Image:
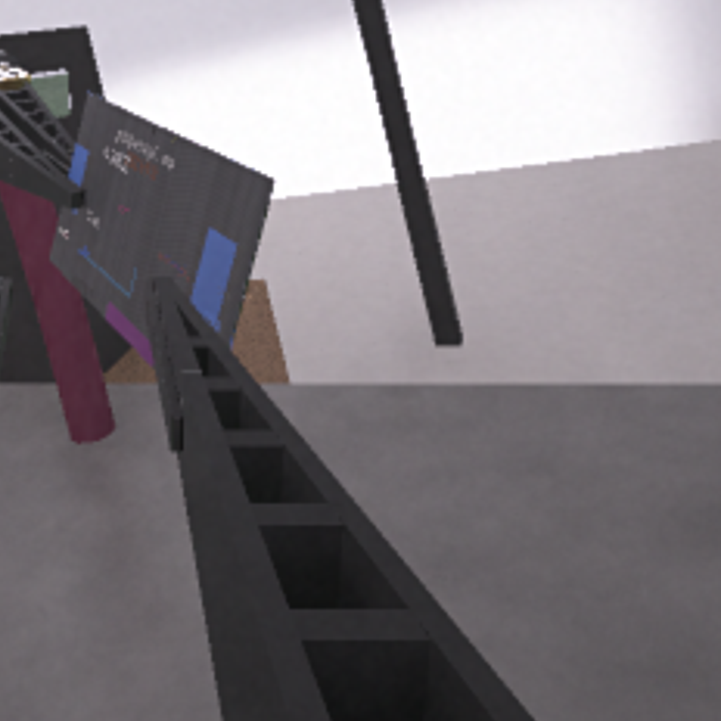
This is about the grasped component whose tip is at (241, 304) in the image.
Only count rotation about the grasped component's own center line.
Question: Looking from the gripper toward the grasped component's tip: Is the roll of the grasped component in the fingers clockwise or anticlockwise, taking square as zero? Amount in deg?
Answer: Anticlockwise, 17°

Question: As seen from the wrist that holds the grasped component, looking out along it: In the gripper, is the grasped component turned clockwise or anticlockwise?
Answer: Anticlockwise

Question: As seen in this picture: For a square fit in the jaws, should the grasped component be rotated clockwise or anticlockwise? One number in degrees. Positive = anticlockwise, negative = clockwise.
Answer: 17

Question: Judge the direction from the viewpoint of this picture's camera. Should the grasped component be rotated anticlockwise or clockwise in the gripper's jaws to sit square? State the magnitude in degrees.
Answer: Anticlockwise, 17°
